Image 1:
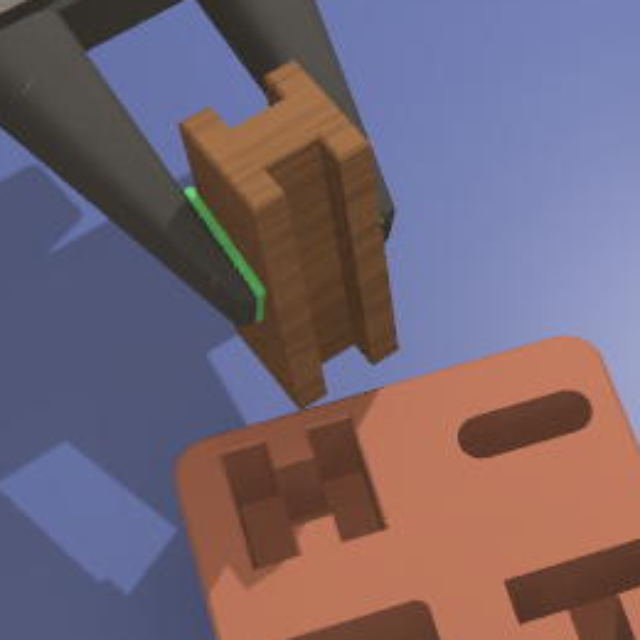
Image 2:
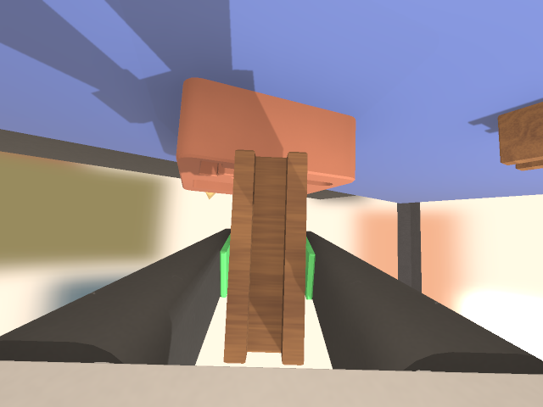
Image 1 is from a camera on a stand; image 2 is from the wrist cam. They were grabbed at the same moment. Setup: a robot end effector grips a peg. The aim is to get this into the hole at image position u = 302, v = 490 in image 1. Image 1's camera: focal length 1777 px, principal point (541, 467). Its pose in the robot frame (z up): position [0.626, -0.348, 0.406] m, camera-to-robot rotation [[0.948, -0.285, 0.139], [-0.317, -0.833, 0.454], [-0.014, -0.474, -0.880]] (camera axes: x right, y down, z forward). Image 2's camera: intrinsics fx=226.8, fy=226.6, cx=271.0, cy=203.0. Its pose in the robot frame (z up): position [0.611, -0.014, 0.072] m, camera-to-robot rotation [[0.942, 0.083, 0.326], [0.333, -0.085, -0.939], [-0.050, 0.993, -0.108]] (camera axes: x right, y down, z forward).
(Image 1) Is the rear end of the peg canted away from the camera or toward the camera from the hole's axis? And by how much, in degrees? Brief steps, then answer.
Tip at (317, 342)
50 mm back along its center line: (291, 217)
If it were straight, that would be at (288, 219)
The difference has a component of 1.6 px away from the camera
At about 3.7 px/mm, that's 1.6 / 3.7 = 0.4 mm
Its rear end leans asin(0.4 / 50) = 0° that way
=> 0°
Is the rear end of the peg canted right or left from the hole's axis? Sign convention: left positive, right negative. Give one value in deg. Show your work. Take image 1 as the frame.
Tip at (317, 342)
50 mm back along its center line: (291, 217)
If it were straight, that would be at (288, 219)
The difference has a component of 2.9 px right
At about 4.61 px/mm, that's 2.9 / 4.61 = 0.6 mm
Its rear end leans asin(0.6 / 50) = 1° that way, so its tip points left
=> -1
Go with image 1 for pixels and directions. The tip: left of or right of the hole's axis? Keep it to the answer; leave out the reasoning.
right
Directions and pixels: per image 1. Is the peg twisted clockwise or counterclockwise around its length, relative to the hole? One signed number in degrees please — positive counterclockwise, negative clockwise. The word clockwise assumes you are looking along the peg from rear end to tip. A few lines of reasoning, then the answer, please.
Across its tip, its midline runs from (270, 370) to (363, 314)
Matched to the hole, that would run from (263, 357) to (370, 327)
So it's rolled about 19° counterclockwise
=> 19
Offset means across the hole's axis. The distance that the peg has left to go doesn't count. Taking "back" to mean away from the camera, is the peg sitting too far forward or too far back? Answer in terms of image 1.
too far back
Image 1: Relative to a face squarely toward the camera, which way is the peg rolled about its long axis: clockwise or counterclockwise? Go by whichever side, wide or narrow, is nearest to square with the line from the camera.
counterclockwise
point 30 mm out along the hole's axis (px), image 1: (284, 426)
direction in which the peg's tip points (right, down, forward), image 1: [0.00, 0.48, 0.87]
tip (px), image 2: (271, 161)
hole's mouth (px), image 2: (228, 171)
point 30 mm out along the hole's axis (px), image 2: (224, 222)
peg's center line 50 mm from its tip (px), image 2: (267, 274)
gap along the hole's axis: 1.3 mm
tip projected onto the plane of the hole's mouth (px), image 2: (271, 158)
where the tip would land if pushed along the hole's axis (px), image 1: (318, 345)
